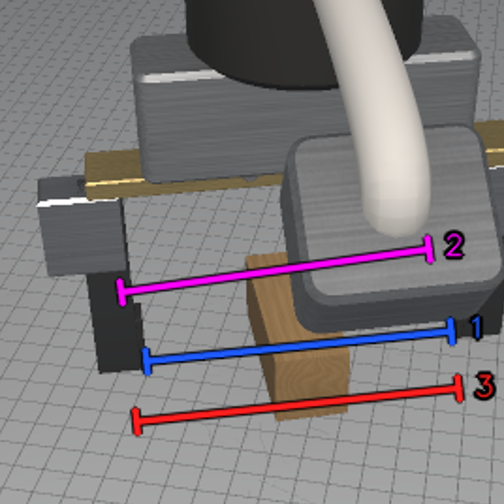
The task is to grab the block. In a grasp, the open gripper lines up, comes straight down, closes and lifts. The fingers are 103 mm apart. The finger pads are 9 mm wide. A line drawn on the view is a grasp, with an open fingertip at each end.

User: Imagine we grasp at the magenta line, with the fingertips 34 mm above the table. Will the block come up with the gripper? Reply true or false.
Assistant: false
